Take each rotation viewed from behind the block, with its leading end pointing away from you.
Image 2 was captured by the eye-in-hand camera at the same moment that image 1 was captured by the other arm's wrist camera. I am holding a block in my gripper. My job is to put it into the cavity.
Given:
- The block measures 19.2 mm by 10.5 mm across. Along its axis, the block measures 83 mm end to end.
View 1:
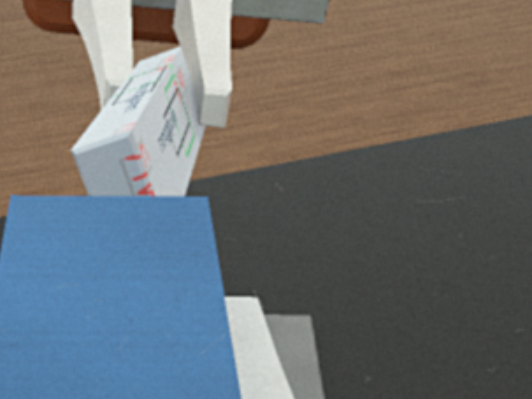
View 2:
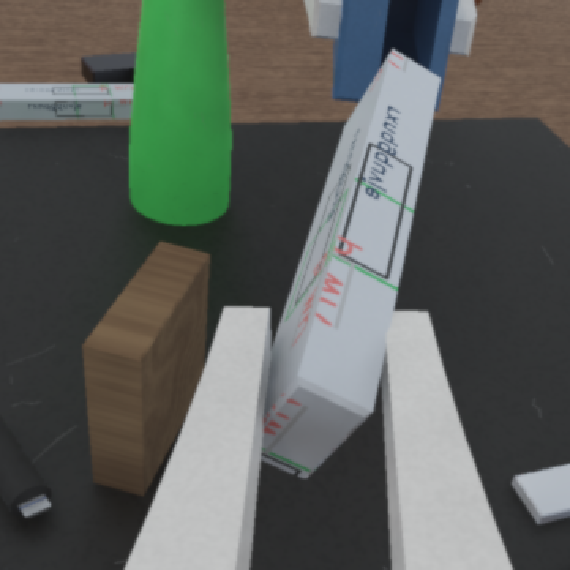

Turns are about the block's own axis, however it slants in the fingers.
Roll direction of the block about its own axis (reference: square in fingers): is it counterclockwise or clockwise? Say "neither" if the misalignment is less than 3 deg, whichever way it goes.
Clockwise

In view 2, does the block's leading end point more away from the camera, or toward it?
Away
